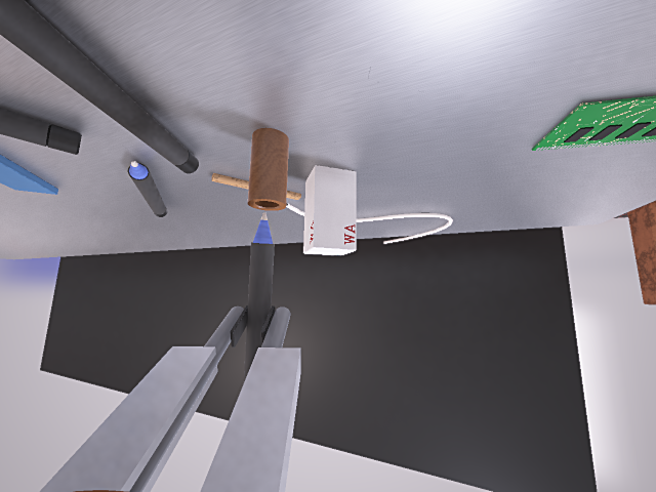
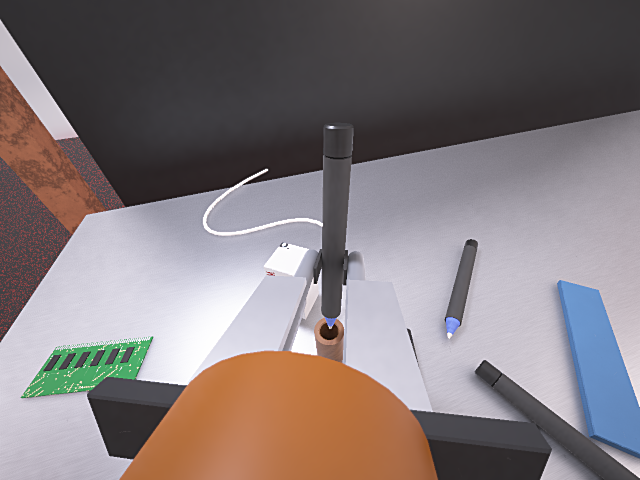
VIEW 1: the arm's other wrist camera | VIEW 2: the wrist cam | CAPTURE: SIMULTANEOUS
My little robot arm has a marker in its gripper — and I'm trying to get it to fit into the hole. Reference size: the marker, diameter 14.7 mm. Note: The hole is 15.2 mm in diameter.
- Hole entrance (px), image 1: [267, 205]
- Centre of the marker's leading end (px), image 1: [264, 212]
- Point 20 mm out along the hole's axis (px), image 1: [265, 235]
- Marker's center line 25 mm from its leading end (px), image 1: [262, 251]
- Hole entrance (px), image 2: [329, 330]
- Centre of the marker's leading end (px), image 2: [330, 328]
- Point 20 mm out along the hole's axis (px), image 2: [328, 316]
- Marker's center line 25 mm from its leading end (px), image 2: [331, 305]
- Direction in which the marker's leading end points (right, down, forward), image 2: [-0.01, 0.85, 0.53]
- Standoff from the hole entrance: 5 mm
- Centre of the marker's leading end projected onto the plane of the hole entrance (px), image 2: [330, 331]
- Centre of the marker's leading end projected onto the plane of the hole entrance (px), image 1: [265, 204]

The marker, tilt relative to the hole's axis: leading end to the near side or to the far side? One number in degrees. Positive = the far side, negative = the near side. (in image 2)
-10

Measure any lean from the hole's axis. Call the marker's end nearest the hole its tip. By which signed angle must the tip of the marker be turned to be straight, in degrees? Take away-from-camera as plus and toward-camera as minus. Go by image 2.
+10°

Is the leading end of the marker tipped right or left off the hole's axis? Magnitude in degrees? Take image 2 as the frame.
3° left

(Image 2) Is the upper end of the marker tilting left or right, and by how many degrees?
Right, 3 degrees

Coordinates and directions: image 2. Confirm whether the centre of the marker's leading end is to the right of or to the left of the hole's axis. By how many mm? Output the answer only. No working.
1 mm right

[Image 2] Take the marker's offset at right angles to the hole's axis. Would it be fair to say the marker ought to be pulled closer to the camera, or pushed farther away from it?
pushed

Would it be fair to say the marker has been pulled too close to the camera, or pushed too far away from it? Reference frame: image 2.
pulled
